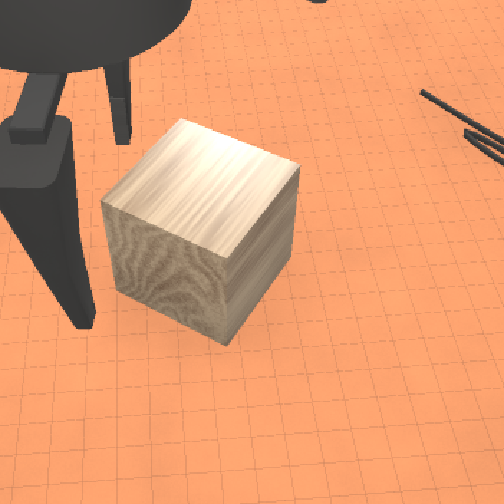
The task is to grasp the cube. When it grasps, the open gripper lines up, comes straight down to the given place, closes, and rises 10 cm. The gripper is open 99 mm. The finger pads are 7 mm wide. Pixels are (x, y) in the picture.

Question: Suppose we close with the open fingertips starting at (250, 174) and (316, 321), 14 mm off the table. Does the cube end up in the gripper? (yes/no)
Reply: no
